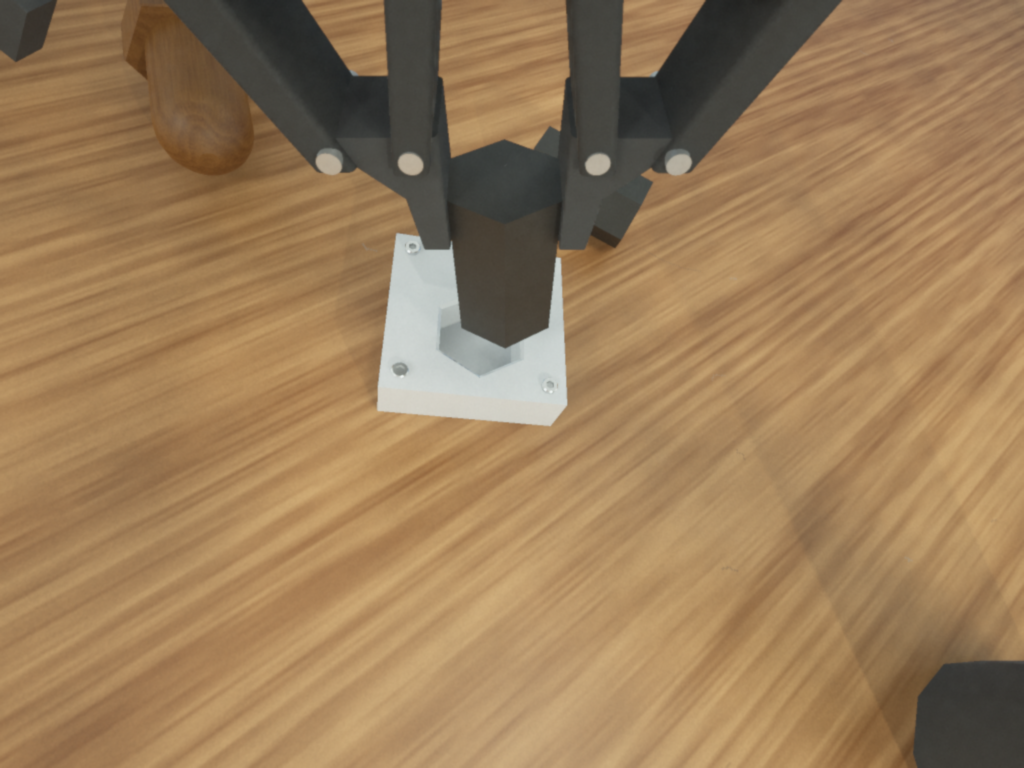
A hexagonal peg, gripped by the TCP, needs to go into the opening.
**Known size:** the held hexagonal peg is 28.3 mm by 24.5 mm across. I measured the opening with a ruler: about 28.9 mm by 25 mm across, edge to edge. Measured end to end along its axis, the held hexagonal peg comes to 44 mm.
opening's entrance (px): (481, 332)
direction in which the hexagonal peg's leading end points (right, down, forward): [-0.01, 0.52, 0.85]
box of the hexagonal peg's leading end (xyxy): [461, 273, 548, 346]
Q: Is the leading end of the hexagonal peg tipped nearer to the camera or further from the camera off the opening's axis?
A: nearer
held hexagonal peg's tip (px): (505, 308)
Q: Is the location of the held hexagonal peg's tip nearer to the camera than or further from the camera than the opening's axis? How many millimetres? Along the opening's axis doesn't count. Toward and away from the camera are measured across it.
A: 1.8 mm further
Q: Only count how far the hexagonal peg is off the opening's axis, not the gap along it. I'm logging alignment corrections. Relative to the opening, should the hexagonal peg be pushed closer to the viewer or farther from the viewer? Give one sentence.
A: It should be pushed closer to the viewer.
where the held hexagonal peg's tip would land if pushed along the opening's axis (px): (495, 332)
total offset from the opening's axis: 4.5 mm
